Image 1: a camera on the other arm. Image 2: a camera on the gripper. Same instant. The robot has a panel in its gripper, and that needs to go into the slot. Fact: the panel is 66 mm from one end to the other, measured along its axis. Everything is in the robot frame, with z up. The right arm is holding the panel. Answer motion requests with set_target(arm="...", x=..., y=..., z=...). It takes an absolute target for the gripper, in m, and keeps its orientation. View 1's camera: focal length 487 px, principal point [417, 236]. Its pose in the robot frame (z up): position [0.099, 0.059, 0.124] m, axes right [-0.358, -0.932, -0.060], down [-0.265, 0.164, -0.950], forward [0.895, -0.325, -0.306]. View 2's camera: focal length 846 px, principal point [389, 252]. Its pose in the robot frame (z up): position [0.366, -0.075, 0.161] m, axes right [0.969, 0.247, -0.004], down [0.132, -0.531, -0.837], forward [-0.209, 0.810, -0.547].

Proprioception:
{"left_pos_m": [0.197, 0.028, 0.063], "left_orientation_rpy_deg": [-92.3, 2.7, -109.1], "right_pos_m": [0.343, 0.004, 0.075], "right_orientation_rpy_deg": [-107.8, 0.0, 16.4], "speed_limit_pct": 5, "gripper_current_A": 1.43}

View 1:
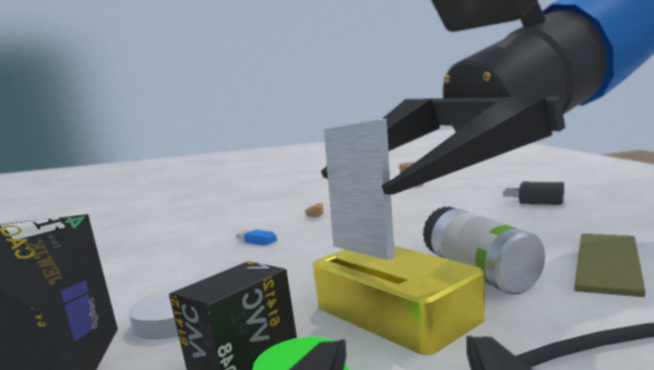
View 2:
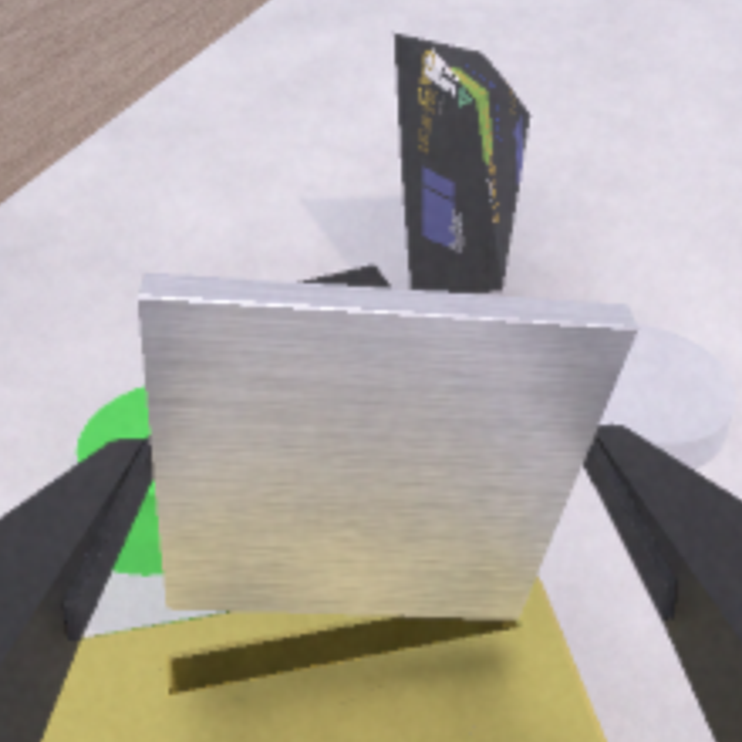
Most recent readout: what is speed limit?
5%
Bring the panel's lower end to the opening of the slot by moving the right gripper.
set_target(arm="right", x=0.343, y=0.003, z=0.065)
